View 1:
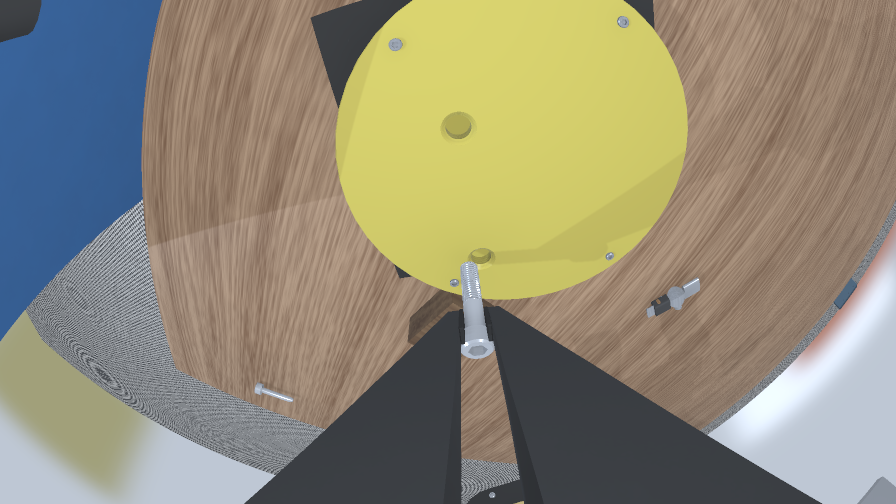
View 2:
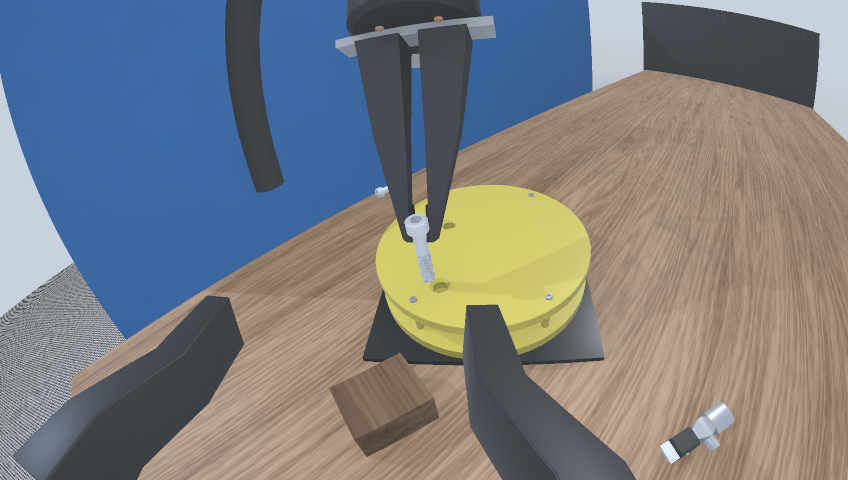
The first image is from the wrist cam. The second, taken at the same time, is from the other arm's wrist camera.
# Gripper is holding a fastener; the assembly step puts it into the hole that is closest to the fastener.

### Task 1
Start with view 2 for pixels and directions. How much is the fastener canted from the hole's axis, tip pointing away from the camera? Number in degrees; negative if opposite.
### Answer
0.0

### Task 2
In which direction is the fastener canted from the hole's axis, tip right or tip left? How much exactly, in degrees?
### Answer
0.0°
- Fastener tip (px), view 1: (468, 267)
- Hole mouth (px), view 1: (481, 259)
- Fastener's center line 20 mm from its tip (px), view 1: (472, 300)
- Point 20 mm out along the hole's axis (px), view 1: (486, 290)
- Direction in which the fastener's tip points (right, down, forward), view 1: [-0.03, -0.63, 0.77]
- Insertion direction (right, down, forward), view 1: [-0.03, -0.63, 0.77]
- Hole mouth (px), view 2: (439, 285)
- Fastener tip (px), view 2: (428, 278)
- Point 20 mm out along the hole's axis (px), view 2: (435, 261)
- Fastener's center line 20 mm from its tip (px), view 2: (423, 254)
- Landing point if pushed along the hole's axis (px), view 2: (429, 284)
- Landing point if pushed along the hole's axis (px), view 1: (467, 260)

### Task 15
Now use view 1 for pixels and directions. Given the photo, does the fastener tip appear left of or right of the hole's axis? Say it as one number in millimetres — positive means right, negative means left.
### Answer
-6

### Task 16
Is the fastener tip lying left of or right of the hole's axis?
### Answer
Left
